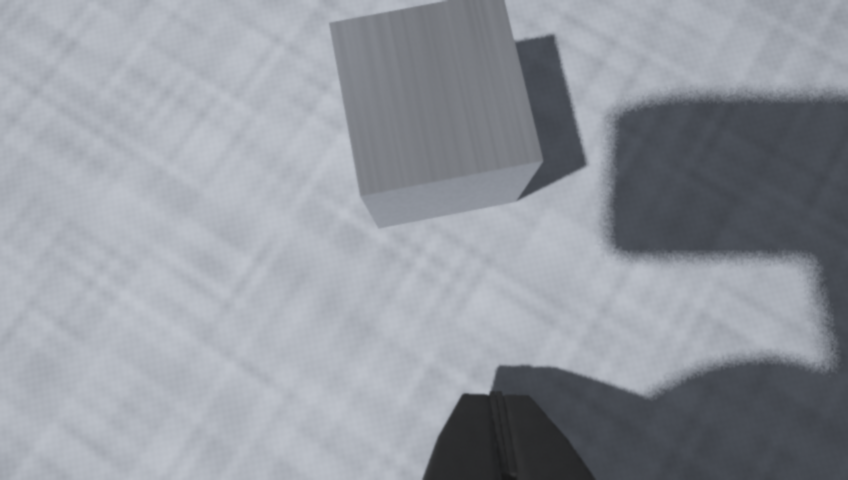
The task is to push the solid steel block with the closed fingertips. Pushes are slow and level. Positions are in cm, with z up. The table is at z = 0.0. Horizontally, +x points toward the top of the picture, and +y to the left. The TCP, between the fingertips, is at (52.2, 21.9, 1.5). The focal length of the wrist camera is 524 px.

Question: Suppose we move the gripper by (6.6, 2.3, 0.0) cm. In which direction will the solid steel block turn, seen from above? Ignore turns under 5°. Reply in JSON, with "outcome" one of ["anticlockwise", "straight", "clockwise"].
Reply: {"outcome": "clockwise"}

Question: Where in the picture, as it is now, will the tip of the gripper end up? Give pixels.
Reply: (396, 156)

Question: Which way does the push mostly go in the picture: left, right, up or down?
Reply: up

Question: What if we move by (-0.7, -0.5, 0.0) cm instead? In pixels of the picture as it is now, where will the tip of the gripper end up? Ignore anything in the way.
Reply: (516, 454)

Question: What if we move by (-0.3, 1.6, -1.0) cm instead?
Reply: (425, 427)
